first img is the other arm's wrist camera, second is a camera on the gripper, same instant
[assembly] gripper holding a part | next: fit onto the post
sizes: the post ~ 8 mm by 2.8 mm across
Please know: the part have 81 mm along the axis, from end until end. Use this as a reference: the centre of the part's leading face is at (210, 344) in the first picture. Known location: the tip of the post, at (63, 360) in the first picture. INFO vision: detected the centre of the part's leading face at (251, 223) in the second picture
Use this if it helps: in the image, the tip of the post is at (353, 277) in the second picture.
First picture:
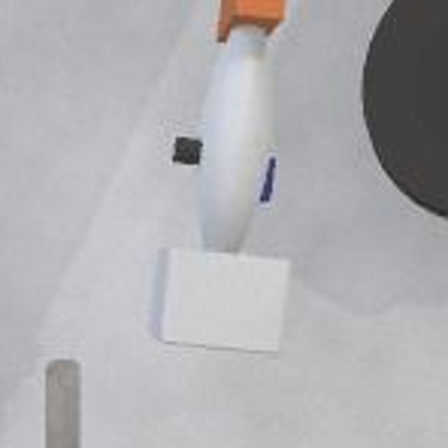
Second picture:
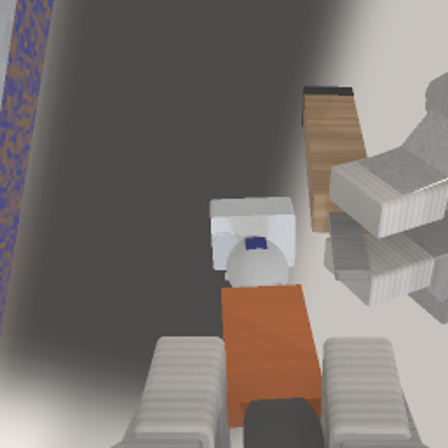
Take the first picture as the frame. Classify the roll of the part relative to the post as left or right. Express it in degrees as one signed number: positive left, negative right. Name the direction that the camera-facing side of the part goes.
-1
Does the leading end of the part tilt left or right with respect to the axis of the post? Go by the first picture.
left
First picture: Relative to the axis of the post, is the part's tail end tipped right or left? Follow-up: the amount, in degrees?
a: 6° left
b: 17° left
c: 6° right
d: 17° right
c
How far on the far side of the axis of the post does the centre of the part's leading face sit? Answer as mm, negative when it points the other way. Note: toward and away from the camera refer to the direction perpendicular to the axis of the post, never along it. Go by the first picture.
24.2
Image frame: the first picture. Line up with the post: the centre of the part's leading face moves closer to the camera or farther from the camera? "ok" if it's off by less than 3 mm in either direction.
closer
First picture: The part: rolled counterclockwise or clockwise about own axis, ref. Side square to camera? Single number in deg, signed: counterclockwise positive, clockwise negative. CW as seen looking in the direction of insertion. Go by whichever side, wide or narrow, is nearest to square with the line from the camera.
7
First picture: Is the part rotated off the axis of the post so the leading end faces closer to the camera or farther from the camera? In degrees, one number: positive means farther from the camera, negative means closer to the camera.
4
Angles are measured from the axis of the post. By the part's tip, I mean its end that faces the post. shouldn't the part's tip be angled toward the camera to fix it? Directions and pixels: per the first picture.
yes
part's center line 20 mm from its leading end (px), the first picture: (234, 143)
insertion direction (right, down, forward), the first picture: [0.00, 1.00, 0.10]
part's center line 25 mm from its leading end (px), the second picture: (259, 281)
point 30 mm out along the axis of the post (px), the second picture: (366, 363)
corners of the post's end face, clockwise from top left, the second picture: (339, 274), (368, 274), (367, 280), (338, 279)
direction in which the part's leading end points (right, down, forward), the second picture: [-0.09, -0.61, 0.79]
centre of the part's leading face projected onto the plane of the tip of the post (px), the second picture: (251, 219)
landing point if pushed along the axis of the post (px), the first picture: (210, 360)
